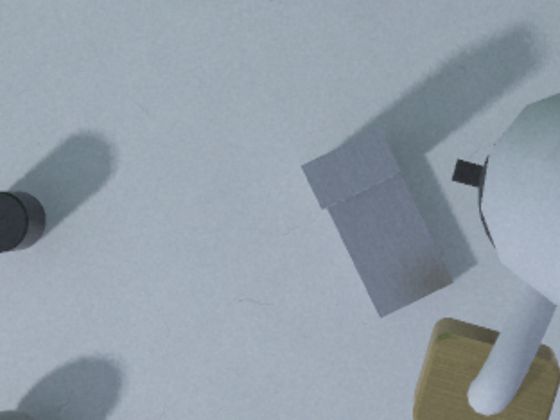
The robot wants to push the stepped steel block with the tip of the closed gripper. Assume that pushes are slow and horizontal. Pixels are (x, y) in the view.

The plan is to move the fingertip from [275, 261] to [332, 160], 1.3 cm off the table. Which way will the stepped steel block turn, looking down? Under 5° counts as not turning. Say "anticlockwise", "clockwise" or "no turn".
clockwise
